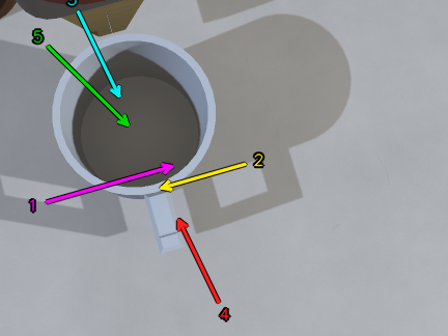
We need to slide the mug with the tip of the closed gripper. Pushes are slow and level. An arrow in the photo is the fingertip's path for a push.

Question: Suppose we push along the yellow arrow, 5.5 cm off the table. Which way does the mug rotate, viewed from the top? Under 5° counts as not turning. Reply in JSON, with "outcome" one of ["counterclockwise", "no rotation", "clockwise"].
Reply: {"outcome": "clockwise"}
